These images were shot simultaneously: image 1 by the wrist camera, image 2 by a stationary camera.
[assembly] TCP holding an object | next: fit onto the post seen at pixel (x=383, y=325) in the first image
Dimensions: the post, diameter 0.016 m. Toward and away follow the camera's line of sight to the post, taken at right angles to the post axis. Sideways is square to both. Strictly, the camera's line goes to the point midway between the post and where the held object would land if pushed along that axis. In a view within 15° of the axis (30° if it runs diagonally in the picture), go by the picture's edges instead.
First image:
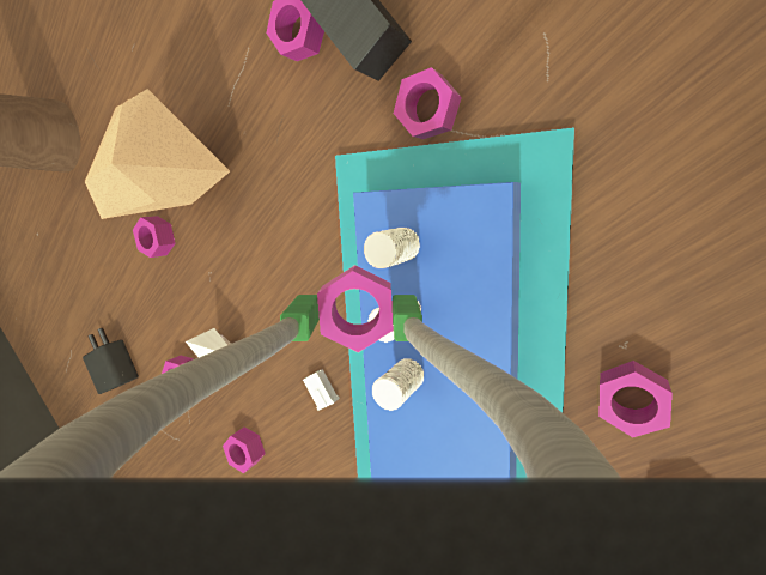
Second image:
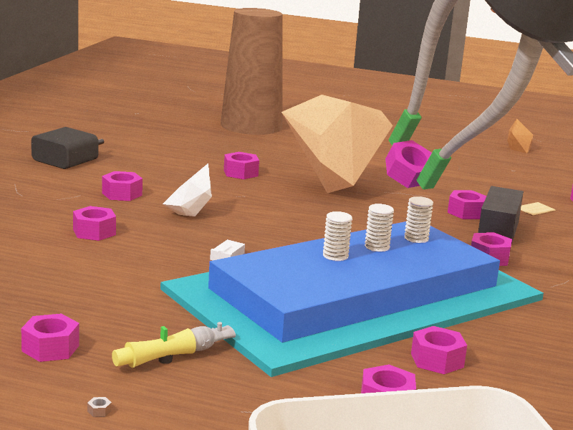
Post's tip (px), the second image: (381,208)

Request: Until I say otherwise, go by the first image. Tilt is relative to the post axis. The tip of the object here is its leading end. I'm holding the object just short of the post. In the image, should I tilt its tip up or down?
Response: Down
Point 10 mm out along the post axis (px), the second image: (383,192)
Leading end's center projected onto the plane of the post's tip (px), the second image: (401,205)
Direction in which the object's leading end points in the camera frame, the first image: [0.00, -0.21, 0.98]
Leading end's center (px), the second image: (405,171)

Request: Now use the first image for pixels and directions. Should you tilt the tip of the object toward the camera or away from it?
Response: toward
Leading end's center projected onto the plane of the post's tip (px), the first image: (383,291)
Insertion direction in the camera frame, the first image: [0.46, -0.20, 0.86]

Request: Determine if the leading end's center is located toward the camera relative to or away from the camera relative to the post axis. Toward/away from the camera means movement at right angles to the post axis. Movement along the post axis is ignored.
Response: Toward

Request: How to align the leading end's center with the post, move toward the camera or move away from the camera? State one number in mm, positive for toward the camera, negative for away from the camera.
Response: -8.4
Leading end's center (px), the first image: (357,303)
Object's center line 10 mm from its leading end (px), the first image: (356,309)
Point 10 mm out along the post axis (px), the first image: (371,331)
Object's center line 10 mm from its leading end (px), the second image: (411,160)

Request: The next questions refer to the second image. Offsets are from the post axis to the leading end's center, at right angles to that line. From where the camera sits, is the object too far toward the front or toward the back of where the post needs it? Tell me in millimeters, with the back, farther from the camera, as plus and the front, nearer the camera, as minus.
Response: +9.4 mm
